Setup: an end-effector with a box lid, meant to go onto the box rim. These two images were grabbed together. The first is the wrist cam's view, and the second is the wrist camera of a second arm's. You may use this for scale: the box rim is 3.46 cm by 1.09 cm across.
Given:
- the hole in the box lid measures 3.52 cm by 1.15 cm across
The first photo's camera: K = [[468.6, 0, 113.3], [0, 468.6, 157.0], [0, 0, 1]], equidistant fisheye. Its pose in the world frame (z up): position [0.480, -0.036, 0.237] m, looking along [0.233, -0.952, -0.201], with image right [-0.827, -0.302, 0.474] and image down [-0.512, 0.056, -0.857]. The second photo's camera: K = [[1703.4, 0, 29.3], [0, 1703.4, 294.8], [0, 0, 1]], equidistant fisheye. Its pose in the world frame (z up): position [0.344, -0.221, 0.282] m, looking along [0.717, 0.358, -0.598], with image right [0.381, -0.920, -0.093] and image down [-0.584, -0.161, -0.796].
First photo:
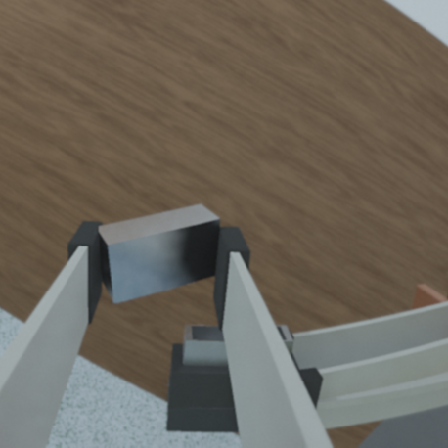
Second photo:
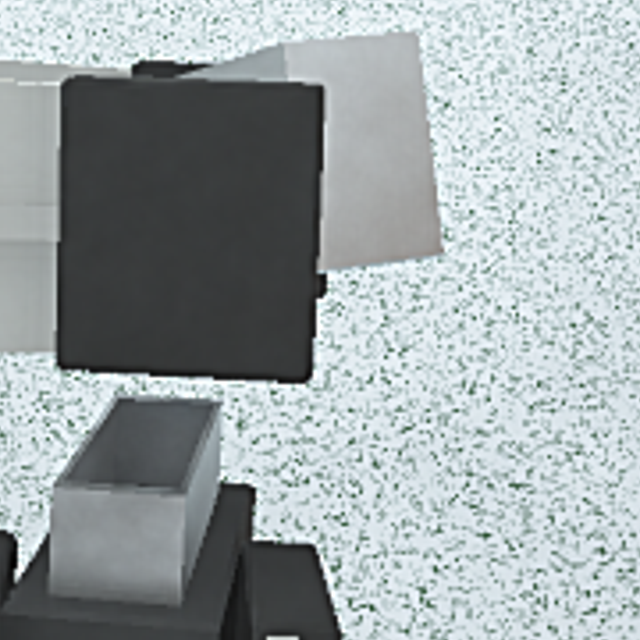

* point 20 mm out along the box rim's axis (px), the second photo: [154, 218]
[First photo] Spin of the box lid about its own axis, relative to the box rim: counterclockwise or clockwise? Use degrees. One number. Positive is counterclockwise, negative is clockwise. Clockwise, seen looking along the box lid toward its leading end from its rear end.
23
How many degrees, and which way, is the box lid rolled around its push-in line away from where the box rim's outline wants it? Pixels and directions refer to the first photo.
23° counterclockwise.
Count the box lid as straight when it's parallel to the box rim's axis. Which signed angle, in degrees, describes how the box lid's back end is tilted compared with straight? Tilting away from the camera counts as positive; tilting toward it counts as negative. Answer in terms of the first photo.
-10°
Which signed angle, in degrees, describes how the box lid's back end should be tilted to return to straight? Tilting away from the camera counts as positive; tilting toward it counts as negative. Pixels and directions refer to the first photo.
+10°
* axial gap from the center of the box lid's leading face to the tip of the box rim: 12.8 mm
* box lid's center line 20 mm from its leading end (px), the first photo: [158, 227]
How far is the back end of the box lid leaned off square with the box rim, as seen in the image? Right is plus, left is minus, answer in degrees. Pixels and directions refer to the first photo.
-4°
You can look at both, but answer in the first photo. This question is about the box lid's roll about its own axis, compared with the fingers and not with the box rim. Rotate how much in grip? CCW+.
-24°
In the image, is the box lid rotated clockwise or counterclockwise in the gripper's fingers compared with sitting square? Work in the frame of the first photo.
counterclockwise
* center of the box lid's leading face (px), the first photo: [161, 279]
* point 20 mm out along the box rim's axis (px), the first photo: [245, 277]
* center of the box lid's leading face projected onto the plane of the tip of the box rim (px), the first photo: [159, 313]
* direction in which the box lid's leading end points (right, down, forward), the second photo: [0.12, 0.99, 0.05]
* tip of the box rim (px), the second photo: [146, 439]
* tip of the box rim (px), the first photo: [238, 333]
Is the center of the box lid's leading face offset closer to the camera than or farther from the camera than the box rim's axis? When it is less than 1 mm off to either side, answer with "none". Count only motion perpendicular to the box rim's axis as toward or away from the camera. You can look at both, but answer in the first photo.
farther
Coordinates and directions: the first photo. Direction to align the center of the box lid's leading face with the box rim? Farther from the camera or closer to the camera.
closer
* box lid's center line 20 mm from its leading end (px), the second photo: [284, 69]
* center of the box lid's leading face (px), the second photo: [307, 263]
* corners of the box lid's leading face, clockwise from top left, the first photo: [102, 283], [201, 258], [219, 275], [114, 303]
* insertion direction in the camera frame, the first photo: [-0.02, 0.99, 0.14]
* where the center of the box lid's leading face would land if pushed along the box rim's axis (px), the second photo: [300, 385]
